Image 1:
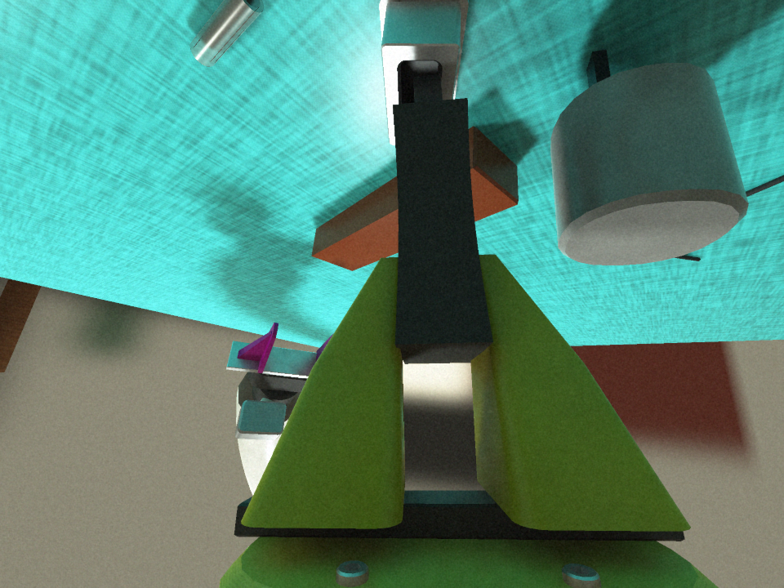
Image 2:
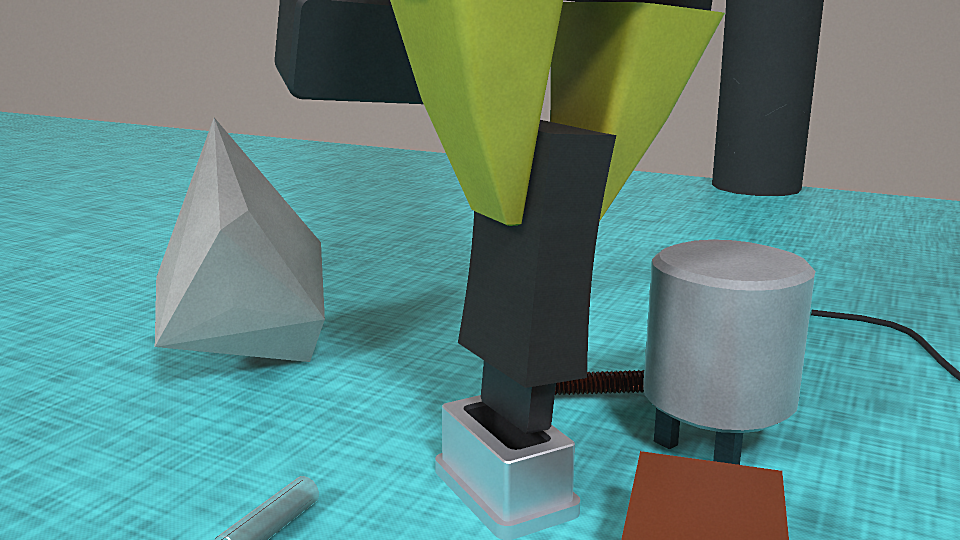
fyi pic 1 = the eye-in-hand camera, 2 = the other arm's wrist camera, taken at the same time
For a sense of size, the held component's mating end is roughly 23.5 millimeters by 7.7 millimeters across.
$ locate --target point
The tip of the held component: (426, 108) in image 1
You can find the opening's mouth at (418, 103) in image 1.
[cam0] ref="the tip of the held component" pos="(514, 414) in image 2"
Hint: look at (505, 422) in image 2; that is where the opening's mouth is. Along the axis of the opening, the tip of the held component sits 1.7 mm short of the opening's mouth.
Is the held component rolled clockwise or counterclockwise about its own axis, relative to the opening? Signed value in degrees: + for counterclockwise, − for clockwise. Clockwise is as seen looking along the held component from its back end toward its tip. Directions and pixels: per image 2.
+2

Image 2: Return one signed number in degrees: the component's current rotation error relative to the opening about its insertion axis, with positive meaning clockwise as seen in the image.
-2

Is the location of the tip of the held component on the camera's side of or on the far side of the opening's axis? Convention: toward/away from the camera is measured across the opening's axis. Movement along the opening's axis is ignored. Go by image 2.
far side

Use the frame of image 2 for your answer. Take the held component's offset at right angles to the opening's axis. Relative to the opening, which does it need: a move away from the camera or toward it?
toward

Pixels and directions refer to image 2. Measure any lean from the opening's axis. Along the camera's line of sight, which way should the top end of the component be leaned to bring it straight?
Toward the camera

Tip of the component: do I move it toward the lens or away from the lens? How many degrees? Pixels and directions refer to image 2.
Away from the lens, 3°

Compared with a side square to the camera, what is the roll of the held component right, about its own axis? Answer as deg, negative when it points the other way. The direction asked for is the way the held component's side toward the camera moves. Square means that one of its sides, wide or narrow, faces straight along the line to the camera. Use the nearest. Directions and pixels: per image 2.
+36
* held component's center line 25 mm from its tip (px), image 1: (430, 173)
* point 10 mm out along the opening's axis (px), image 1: (416, 128)
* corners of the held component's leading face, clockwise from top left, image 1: (414, 76), (439, 74), (437, 134), (416, 135)
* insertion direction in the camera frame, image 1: [0.08, -0.95, 0.31]
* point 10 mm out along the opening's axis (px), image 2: (506, 389)
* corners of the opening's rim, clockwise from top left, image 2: (464, 407), (498, 399), (549, 439), (513, 449)
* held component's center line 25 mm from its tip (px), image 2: (523, 328)
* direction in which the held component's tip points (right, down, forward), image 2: [-0.08, 0.96, 0.25]
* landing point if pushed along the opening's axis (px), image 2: (514, 420)
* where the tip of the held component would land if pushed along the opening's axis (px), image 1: (427, 104)
